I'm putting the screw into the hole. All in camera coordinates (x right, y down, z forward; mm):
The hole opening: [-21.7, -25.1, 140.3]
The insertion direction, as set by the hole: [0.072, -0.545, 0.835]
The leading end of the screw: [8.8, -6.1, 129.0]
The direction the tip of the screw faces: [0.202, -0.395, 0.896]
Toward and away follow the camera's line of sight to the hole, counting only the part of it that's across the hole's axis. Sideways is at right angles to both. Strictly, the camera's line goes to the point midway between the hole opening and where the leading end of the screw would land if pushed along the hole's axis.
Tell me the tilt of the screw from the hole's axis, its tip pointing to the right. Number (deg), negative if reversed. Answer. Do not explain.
10
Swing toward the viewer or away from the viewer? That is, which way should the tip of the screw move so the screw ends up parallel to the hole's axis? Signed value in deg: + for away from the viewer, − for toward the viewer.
-7
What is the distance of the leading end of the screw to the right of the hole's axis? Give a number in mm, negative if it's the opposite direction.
33.3
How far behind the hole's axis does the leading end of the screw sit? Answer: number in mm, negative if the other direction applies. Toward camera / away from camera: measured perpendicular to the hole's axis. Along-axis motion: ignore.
1.6
